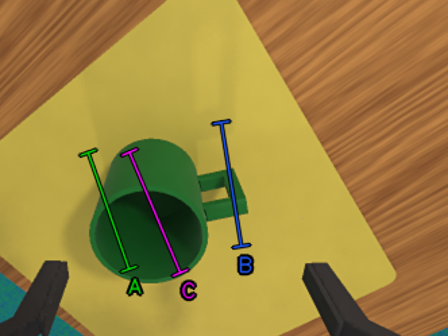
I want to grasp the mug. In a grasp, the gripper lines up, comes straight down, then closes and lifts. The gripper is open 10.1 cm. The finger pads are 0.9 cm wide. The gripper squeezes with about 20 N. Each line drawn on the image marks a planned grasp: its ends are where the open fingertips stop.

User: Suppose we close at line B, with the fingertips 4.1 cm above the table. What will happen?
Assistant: It's held firmly, and lifts cleanly.
